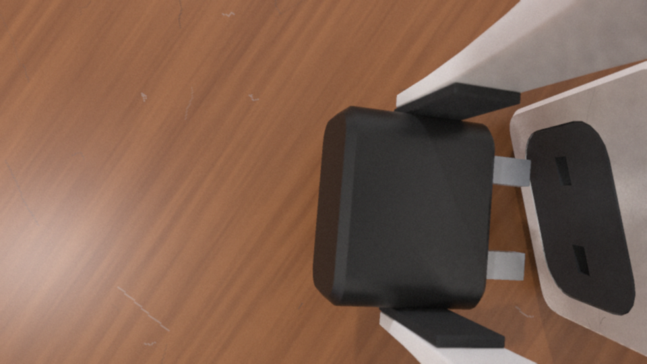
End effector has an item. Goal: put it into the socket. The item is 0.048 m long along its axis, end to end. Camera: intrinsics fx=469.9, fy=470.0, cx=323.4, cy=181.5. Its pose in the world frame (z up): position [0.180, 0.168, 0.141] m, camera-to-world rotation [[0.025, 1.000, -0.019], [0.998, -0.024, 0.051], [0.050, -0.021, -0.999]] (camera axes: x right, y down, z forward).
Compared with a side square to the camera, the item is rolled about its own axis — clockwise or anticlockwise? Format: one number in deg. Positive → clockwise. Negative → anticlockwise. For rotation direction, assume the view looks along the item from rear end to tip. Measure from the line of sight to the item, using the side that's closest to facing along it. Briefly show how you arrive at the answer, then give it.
Across its tip, its midline runs from [519, 279] to [526, 160]
Square to the camera, that would run from [519, 279] to [526, 160]
So it's rolled about 0°
=> 0
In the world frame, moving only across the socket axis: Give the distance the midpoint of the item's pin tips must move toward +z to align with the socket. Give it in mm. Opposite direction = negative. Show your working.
Move toward the bottom of the picture ≈ 1.4 mm, along [0.97, 0.17, 0.16]
Move away from the viewer ≈ 1.6 mm, along [0.16, 0.03, -0.99]
z: 1.4 × 0.16 + 1.6 × -0.99 = -1.4 mm
=> -1.4
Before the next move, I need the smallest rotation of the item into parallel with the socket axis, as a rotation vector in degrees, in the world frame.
[11, 2, 16]
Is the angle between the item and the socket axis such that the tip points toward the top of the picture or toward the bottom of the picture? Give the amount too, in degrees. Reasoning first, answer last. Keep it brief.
Tip at [523, 219]
30 mm back along its center line: [407, 210]
If it were straight, that would be at [401, 244]
The difference has a component of 31.3 px toward the top of the picture
At about 4.39 px/mm, that's 31.3 / 4.39 = 7.1 mm
Its rear end leans asin(7.1 / 30) = 14° that way, so its tip points toward the bottom of the picture
=> down, 14°
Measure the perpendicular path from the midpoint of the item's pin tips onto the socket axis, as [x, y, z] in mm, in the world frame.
[1.6, 0.3, -1.3]
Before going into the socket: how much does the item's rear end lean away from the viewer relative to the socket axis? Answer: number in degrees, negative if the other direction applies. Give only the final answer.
-14
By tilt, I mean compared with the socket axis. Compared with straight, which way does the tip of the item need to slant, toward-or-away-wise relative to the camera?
Toward the camera
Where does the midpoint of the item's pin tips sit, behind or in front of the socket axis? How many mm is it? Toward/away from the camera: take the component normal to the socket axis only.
in front, 1.6 mm
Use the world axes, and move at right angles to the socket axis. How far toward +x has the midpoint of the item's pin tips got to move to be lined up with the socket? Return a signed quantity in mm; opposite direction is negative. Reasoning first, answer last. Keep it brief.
Move toward the bottom of the picture ≈ 1.4 mm, along [0.97, 0.17, 0.16]
Move away from the viewer ≈ 1.6 mm, along [0.16, 0.03, -0.99]
x: 1.4 × 0.97 + 1.6 × 0.16 = 1.6 mm
=> 1.6
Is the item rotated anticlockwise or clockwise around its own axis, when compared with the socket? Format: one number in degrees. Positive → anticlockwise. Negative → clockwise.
0
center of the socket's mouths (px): [571, 215]
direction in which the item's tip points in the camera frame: [0.97, 0.09, 0.24]
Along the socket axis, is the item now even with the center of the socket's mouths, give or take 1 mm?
no
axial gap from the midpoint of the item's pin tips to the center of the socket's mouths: 12.7 mm
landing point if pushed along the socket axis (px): [573, 209]
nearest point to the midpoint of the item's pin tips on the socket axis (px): [521, 225]
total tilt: 20°
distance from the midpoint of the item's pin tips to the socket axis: 2.1 mm
